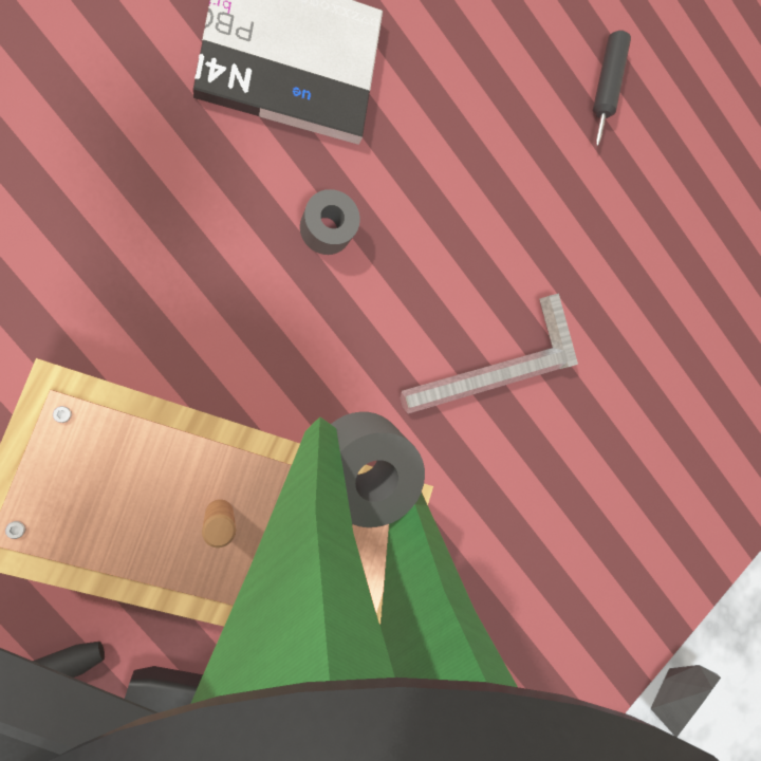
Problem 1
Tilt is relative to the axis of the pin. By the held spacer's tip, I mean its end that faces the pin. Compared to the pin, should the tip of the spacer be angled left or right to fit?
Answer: Right.
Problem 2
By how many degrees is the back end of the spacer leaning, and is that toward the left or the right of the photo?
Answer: 2.0°, toward the right.
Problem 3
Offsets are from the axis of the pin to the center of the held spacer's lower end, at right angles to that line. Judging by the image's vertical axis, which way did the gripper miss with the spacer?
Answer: Up
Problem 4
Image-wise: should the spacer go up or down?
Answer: Down
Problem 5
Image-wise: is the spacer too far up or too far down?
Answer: Too far up
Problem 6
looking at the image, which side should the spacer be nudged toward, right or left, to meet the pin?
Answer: left
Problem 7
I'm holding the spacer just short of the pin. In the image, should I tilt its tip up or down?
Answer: Down
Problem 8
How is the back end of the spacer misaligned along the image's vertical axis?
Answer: Tilted down
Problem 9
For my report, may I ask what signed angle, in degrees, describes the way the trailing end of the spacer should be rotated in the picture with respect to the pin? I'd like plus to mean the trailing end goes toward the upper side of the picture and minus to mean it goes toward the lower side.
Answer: +18.2°
